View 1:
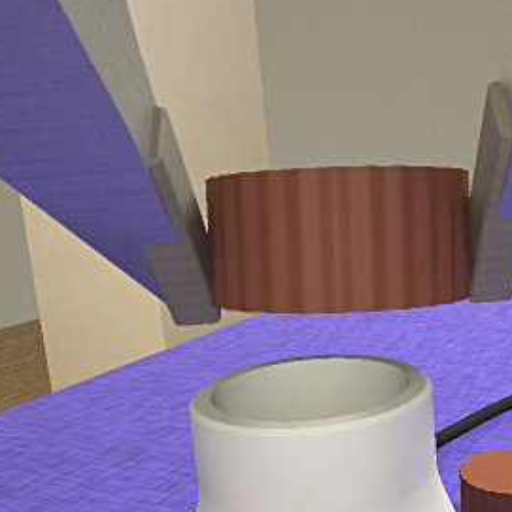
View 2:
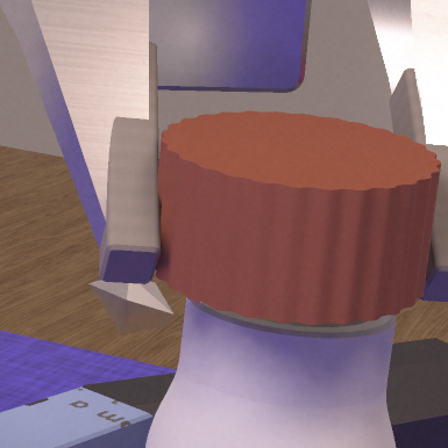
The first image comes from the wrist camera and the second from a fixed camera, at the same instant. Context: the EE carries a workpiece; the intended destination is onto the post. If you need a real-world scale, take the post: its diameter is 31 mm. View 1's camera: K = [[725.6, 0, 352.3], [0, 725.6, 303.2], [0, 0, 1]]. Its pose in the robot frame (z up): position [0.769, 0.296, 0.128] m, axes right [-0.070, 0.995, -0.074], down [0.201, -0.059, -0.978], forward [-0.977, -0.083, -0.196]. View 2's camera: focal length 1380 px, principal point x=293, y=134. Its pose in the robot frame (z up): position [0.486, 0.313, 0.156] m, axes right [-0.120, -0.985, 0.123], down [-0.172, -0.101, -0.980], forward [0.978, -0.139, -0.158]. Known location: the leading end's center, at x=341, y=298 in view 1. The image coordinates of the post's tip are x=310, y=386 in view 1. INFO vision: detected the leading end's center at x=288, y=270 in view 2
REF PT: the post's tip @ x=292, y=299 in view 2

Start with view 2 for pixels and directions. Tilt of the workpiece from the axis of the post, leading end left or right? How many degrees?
right, 1°

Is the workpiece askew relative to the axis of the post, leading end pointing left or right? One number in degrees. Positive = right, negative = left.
1

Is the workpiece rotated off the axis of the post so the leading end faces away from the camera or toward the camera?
away

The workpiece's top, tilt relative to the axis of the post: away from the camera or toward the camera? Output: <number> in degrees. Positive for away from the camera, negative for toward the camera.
-6

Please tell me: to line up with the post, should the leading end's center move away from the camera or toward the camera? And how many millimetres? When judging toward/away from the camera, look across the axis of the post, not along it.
away, 15 mm

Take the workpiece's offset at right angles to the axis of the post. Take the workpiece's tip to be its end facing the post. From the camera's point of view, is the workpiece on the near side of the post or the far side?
The near side.
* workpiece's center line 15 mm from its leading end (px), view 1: x=338, y=194
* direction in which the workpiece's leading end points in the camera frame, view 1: [0.03, 0.99, 0.11]
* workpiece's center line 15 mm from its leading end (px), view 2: x=299, y=164
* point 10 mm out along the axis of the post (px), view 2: x=300, y=234
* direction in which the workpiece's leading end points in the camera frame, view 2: [-0.10, 0.96, 0.25]
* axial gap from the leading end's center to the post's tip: 8 mm
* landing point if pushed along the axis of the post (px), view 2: x=280, y=329
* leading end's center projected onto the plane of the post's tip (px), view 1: x=346, y=353
